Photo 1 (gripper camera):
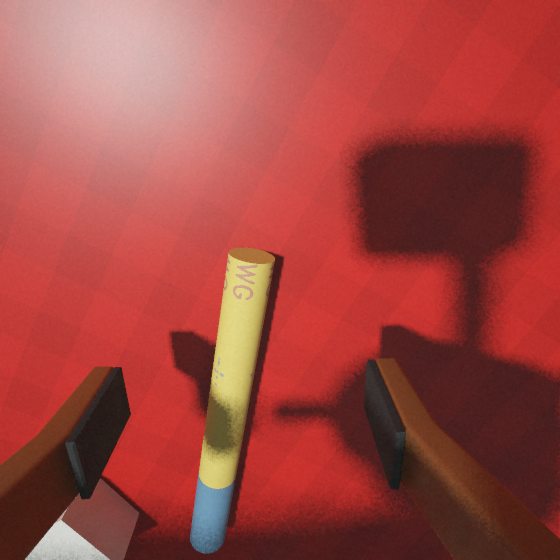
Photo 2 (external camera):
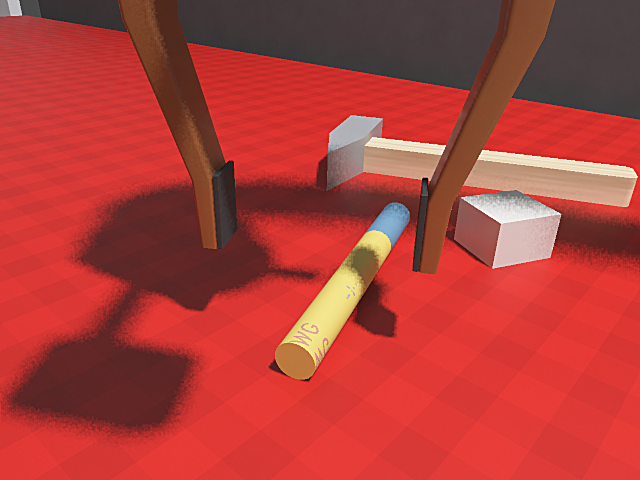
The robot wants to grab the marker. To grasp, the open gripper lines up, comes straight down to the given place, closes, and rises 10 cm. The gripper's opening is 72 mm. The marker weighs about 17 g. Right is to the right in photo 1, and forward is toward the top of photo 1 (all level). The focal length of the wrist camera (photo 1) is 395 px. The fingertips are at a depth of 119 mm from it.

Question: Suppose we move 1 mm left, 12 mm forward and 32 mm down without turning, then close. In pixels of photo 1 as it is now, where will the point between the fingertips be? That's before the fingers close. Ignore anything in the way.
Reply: (247, 306)

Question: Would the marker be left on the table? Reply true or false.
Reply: false

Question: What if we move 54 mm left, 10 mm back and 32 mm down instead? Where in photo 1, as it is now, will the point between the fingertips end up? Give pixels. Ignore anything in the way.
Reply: (110, 358)

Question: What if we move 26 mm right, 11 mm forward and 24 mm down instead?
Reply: (324, 317)

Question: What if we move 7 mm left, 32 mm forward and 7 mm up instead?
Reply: (214, 299)

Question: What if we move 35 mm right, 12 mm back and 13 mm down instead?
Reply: (350, 391)

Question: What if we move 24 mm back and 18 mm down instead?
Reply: (251, 411)

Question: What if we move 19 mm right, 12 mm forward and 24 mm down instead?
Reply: (303, 316)

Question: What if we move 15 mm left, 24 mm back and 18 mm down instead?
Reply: (210, 410)
